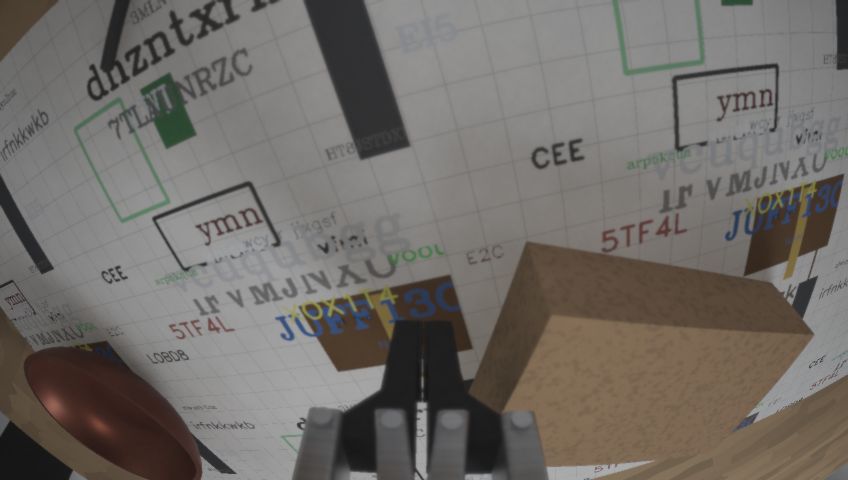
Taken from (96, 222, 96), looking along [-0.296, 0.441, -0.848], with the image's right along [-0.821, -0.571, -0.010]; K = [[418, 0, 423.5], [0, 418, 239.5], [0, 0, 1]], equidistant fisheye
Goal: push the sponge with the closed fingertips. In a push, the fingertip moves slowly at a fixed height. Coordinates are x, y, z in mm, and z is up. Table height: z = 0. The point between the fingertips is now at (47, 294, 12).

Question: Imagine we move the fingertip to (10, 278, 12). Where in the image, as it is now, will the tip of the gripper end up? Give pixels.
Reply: (550, 357)

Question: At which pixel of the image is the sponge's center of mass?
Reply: (645, 374)

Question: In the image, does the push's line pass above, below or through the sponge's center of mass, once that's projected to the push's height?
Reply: Through it

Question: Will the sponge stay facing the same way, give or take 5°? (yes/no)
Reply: yes

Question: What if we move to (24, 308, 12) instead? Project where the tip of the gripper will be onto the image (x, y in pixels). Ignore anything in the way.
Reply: (457, 393)
